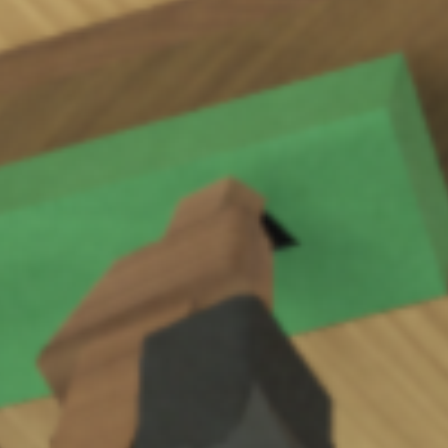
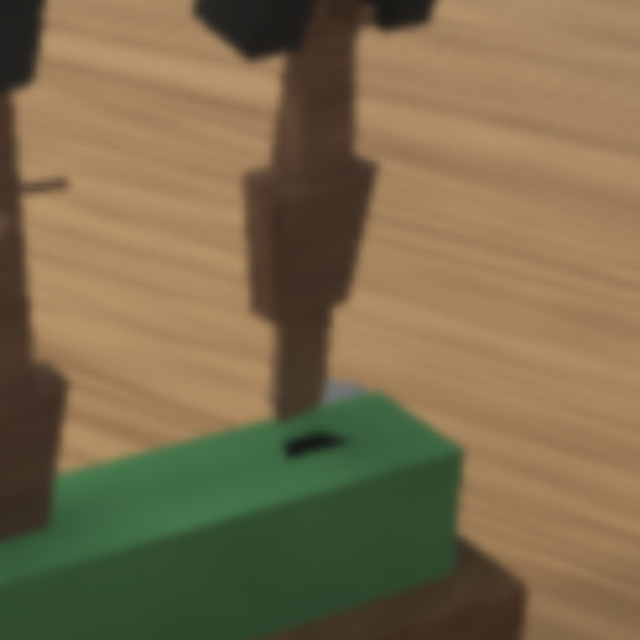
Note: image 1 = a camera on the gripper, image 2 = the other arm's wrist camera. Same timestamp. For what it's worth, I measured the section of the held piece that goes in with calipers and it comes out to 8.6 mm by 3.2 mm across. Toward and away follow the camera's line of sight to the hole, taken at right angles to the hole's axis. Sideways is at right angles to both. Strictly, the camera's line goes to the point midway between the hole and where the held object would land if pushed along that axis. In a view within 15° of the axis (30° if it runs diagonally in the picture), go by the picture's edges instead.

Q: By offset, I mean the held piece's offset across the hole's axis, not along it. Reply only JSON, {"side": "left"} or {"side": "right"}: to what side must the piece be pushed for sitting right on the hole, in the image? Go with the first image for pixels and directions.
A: {"side": "right"}
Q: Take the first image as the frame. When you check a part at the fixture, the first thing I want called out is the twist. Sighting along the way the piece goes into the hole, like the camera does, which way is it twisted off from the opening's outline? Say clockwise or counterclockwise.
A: counterclockwise
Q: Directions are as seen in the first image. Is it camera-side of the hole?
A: Yes.
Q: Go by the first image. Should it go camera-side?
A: No.
